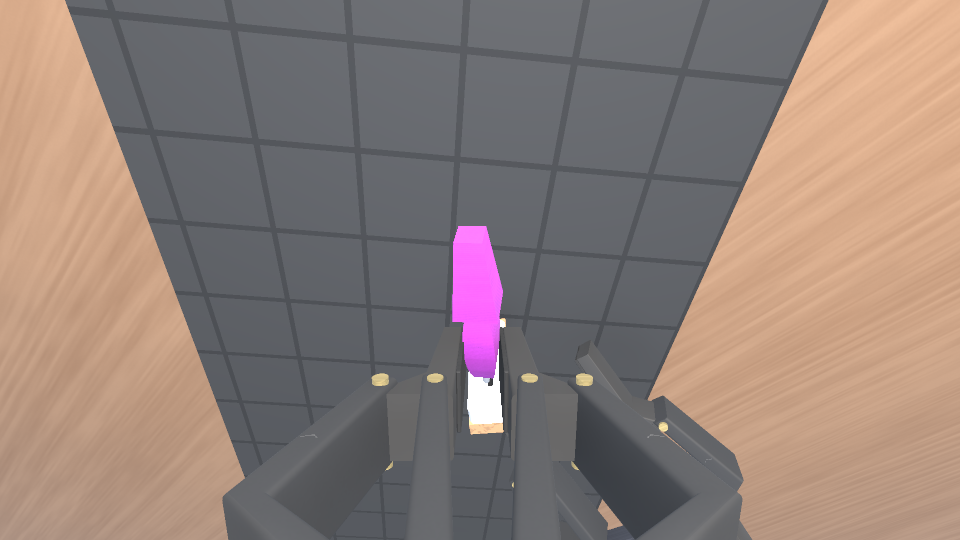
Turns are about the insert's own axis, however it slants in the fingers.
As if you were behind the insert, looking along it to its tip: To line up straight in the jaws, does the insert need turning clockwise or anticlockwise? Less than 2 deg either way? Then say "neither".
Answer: anticlockwise
